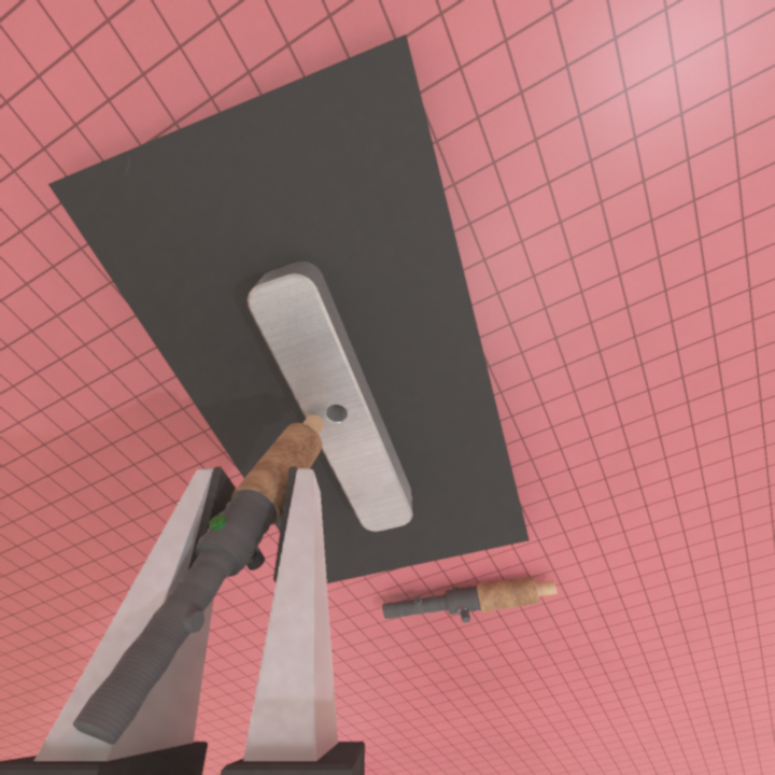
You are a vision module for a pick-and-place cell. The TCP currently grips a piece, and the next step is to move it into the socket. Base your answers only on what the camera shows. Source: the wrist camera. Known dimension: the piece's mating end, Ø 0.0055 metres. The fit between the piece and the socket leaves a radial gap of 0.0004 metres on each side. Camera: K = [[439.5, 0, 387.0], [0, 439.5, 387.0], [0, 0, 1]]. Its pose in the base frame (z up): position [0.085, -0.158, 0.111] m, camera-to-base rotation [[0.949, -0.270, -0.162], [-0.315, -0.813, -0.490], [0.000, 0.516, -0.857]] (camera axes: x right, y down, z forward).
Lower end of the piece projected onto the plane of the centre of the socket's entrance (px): (317, 416)

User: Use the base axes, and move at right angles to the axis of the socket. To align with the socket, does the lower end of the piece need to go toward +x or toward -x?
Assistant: +x
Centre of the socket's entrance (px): (336, 413)
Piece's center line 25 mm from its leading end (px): (273, 480)

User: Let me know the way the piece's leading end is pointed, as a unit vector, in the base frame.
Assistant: [0.25, -0.09, -0.96]
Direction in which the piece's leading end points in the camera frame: [0.26, -0.49, 0.83]
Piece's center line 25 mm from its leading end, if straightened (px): (300, 483)
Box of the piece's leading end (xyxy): [306, 414, 324, 430]

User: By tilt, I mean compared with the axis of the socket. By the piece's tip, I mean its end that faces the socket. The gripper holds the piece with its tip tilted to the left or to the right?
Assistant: The tip is tilted to the right.

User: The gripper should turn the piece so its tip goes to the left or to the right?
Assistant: So the tip goes to the left.
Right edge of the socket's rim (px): (347, 415)

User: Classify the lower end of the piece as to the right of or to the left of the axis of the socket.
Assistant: Left

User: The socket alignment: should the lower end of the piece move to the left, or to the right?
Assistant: Right

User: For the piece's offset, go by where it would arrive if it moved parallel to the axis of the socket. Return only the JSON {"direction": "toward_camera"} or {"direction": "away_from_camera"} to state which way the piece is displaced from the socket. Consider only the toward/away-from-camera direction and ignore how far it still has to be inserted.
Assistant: {"direction": "away_from_camera"}

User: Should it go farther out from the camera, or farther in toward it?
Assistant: Farther in toward the camera, 2.1 mm.
